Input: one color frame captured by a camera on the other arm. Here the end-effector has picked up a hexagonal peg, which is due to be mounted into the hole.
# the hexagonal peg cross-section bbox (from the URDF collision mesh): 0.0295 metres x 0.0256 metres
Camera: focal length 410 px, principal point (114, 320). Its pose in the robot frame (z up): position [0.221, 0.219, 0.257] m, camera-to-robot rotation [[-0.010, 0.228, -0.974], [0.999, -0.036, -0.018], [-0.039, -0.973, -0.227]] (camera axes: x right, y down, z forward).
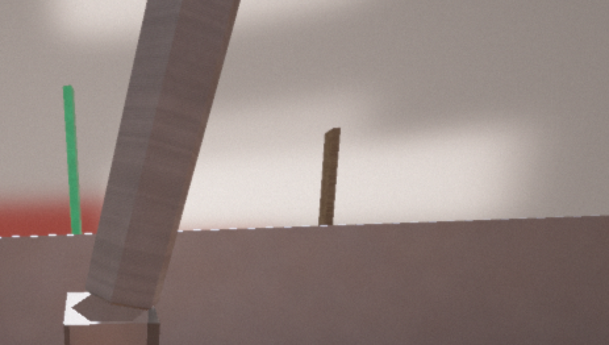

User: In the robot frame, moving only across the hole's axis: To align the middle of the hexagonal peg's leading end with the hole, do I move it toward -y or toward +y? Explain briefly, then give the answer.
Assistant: Move to the right ≈ -4.4 mm, along [0.00, 1.00, -0.05]
Move further from the camera ≈ 1.7 mm, along [-0.98, 0.01, 0.22]
y: -4.4 × 1.0 + 1.7 × 0.01 = -4.4 mm
=> -y
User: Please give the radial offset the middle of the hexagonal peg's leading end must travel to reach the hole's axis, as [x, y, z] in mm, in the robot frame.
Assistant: [-1.6, -4.4, 0.6]
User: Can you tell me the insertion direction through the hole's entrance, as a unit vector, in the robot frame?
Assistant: [-0.22, -0.05, -0.98]
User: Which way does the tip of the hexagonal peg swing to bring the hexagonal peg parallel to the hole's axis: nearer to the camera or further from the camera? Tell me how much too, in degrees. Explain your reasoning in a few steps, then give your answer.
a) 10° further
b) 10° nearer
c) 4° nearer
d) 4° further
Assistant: If it were straight, the hexagonal peg would be seen about 67° from end-on
It's seen about 77° from end-on
Its rear end leans 77 - 67 = 10° further from the camera, so its tip points nearer to the camera
=> a
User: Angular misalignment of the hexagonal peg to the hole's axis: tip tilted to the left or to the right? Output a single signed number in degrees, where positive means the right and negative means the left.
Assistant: -13
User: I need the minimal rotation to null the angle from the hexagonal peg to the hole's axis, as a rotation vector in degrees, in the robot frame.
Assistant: [12, 9, -3]
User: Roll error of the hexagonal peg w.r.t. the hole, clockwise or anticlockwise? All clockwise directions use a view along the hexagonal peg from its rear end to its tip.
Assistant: anticlockwise
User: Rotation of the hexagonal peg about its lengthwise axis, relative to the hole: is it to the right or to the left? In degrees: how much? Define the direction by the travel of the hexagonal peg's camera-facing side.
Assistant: right, 8°
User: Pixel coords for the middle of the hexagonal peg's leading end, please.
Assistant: (121, 298)
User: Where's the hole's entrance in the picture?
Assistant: (110, 306)
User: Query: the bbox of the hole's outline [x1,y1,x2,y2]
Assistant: [73, 293, 147, 321]
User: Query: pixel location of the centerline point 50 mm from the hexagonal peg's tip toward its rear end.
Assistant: (155, 160)
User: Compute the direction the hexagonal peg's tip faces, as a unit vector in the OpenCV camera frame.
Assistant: [-0.23, 0.93, 0.28]
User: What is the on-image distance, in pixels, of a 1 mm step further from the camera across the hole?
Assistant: 1.0
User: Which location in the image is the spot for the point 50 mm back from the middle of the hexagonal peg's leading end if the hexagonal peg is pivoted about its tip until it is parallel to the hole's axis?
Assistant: (124, 155)
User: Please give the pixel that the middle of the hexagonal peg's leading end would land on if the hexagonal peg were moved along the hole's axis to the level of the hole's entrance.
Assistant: (121, 308)
